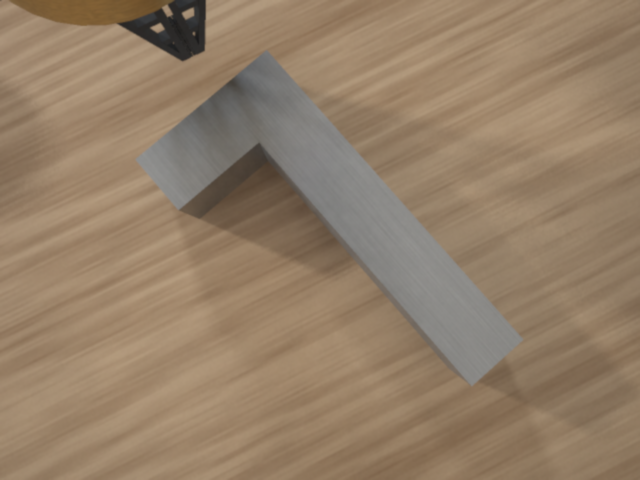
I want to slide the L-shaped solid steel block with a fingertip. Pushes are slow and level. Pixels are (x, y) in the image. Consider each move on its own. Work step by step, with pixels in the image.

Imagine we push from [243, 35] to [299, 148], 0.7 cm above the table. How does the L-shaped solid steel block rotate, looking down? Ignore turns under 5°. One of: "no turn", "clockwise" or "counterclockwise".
Center of mass: [329, 205]
The line of the push goes through the center of mass.
That leaves almost no lever to turn it.
Answer: no turn

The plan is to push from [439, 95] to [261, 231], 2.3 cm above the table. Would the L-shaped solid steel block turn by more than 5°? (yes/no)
Center of mass: [329, 205]
Looking along the push, its line passes 0.9 cm right of the center of mass.
Pushing on the right turns it counterclockwise.
Answer: yes

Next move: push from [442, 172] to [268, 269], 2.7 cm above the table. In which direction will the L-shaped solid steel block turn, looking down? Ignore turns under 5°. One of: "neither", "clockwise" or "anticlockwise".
Center of mass: [329, 205]
Looking along the push, its line passes 1.3 cm left of the center of mass.
Pushing on the left turns it clockwise.
Answer: clockwise

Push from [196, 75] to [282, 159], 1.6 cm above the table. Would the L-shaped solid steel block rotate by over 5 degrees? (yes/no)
Center of mass: [329, 205]
The line of the push goes through the center of mass.
That leaves almost no lever to turn it.
Answer: no

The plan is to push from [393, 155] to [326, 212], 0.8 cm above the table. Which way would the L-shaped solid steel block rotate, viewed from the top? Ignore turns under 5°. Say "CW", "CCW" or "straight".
Center of mass: [329, 205]
Looking along the push, its line passes 0.1 cm left of the center of mass.
That leaves almost no lever to turn it.
Answer: straight
